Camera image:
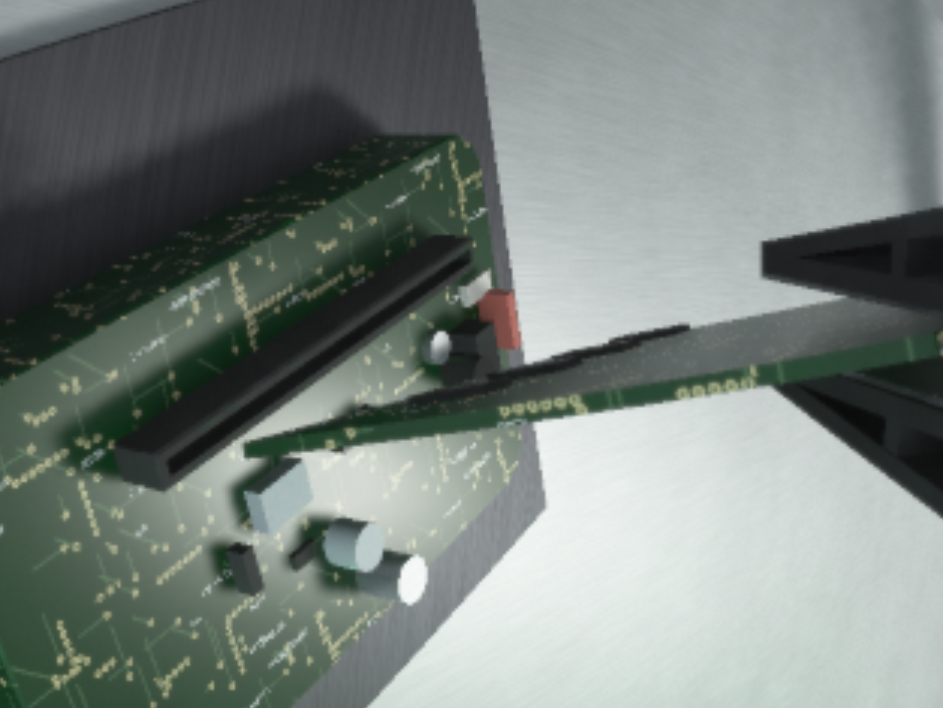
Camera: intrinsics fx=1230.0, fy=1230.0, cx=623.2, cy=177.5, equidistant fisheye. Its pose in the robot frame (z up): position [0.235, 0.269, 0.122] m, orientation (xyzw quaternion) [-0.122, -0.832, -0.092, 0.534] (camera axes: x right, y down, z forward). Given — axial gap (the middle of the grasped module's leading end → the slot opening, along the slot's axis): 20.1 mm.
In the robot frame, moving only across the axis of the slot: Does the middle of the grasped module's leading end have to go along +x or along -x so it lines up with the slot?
-x
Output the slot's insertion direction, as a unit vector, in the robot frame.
[0.00, 0.00, -1.00]
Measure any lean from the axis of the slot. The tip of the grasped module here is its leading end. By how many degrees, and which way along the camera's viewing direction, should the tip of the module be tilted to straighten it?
6° toward the camera
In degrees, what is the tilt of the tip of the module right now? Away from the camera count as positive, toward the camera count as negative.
+6°
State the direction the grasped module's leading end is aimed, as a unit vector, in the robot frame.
[0.02, 0.25, -0.97]
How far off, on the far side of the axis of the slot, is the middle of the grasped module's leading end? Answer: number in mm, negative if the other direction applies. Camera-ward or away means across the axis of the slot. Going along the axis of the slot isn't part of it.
-5.9
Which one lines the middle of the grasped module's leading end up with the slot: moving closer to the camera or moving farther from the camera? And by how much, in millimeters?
5.9 mm farther
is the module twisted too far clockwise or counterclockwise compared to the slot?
clockwise
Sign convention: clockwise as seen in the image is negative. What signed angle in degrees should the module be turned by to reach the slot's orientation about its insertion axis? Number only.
17
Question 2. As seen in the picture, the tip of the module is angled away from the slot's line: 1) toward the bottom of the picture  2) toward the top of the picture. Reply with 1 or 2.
1
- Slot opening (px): (341, 346)
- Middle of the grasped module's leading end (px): (444, 394)
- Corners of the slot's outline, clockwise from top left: (170, 457), (467, 250), (469, 263), (175, 473)
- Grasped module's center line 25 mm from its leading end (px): (630, 363)
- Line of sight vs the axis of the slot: 53°
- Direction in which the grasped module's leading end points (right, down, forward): [-0.86, 0.22, 0.45]
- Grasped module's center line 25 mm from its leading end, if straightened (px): (641, 418)
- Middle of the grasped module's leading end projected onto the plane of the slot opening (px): (309, 375)
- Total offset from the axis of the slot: 7.3 mm
